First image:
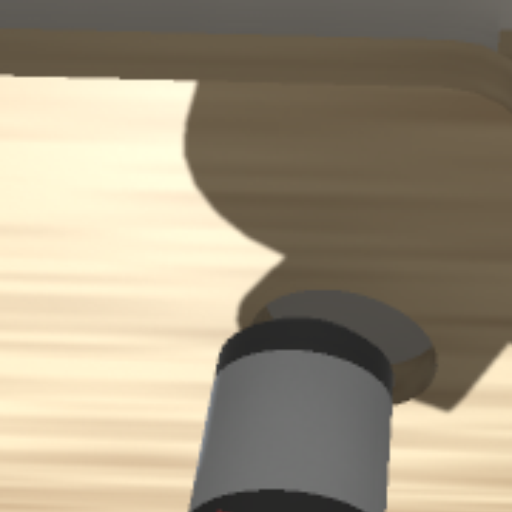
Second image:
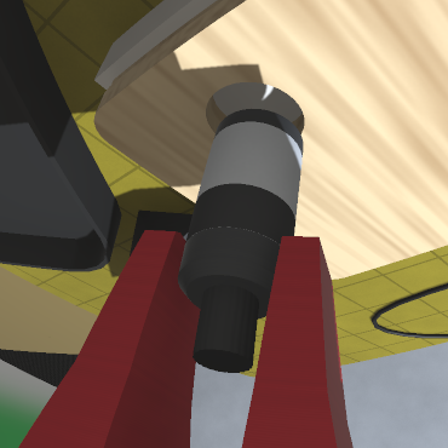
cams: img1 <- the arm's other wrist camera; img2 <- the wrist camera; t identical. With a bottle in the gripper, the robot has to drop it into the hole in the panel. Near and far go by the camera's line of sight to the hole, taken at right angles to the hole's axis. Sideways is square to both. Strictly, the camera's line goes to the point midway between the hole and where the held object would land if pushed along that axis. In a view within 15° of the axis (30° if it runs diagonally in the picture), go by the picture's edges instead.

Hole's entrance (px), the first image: (344, 354)
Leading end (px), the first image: (309, 359)
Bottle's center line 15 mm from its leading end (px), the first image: (295, 467)
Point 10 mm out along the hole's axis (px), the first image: (330, 420)
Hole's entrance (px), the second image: (254, 119)
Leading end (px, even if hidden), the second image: (260, 137)
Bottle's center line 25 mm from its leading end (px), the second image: (243, 225)
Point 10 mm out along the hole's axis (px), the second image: (248, 153)
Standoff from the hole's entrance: 0.20 cm
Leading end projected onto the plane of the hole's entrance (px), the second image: (261, 130)
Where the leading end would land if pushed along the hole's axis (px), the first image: (312, 346)
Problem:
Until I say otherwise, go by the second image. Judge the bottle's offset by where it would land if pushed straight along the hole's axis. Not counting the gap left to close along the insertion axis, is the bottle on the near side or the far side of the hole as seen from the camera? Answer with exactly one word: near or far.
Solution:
far
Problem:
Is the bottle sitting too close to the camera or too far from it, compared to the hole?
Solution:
Too far
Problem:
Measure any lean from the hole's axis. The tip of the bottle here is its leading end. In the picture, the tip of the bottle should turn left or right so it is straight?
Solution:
left
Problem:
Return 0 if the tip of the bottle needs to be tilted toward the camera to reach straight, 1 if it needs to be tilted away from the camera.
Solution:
0
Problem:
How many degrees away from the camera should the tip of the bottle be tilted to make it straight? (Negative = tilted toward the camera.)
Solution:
-5°
